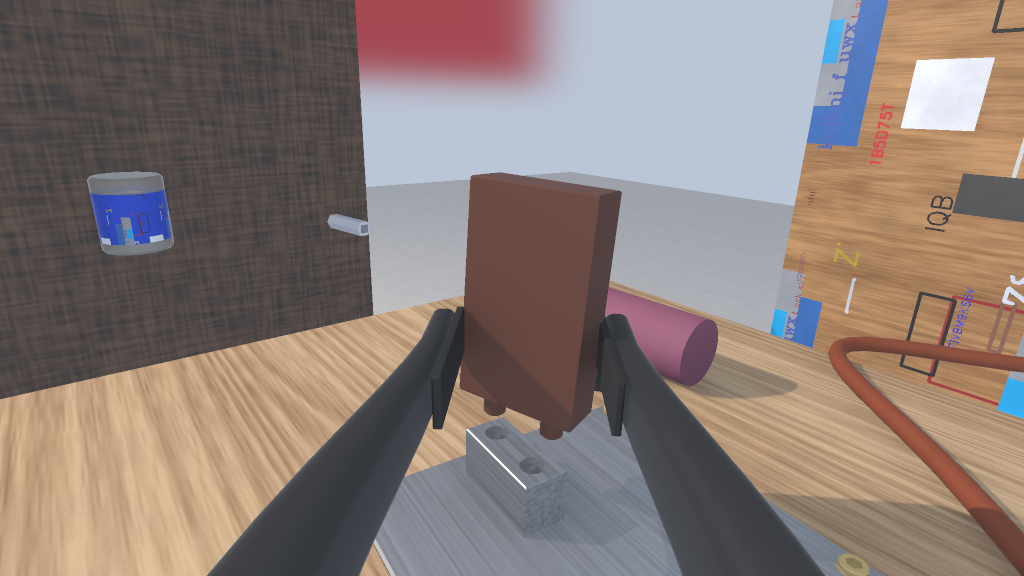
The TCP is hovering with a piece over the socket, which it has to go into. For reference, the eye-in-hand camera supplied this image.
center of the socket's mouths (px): (513, 448)
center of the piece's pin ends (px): (521, 422)
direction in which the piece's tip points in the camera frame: [-0.08, 0.95, 0.32]
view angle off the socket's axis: 55.2 degrees
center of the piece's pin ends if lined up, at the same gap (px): (514, 419)
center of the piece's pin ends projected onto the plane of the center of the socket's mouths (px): (520, 451)

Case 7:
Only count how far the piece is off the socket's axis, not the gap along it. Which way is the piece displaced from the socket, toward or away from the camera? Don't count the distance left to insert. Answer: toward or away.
toward

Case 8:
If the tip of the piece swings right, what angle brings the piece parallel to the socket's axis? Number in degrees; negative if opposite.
2.9

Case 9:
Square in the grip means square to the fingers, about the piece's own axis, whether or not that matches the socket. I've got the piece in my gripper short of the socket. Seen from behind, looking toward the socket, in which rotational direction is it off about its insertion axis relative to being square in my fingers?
Clockwise

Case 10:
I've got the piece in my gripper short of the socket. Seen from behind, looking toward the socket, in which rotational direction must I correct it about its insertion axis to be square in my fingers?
Counter-clockwise

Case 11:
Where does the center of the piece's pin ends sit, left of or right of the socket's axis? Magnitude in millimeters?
right, 1.9 mm

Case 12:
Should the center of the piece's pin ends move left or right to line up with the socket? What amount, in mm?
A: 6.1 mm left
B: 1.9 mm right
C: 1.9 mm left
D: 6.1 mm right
C

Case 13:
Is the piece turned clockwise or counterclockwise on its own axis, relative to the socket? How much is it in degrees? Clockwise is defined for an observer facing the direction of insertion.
counterclockwise, 24.5 degrees

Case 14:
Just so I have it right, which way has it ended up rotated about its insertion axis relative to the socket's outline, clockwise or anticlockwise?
Anticlockwise

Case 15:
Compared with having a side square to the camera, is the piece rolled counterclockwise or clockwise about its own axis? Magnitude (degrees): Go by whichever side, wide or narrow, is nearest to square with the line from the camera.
clockwise, 28.4 degrees
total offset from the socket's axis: 2.4 mm
